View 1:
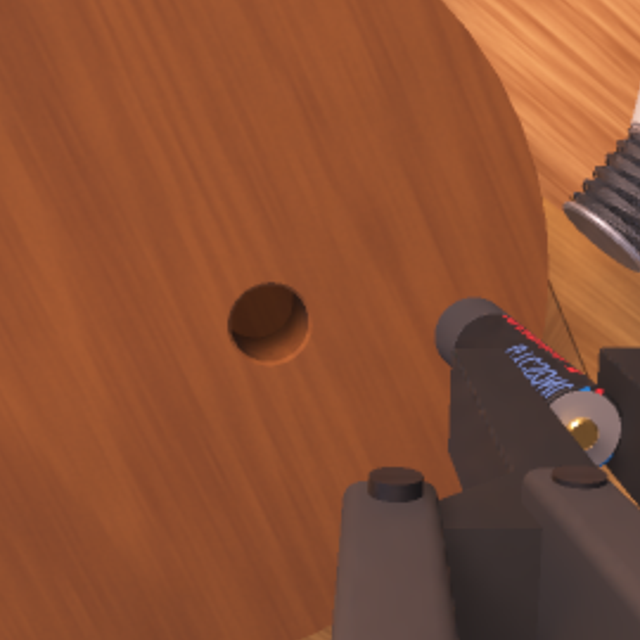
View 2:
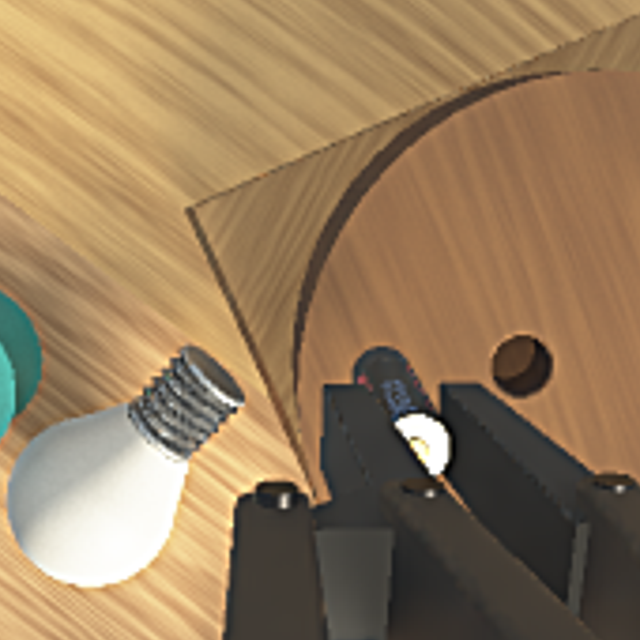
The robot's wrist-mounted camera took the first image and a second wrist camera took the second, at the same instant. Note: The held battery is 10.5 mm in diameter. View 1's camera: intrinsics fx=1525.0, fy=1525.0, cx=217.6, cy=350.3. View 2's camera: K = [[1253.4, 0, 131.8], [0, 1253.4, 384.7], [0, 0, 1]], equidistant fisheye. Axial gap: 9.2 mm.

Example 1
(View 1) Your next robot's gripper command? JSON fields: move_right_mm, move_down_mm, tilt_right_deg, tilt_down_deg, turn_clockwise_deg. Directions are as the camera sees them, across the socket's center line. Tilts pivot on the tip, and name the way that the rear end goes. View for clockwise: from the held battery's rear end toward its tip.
{"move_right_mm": -26.7, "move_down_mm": 0.2, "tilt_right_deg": 0, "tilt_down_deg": 0, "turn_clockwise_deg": 0}
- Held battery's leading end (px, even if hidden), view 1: (470, 333)
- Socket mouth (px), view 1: (270, 324)
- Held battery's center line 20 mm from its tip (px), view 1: (514, 372)
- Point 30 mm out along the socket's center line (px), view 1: (305, 383)
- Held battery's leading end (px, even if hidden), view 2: (381, 375)
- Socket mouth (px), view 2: (521, 366)
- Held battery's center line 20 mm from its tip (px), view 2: (395, 405)
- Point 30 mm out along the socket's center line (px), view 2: (561, 408)
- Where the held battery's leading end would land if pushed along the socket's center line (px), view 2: (376, 364)
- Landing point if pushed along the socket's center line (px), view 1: (453, 317)
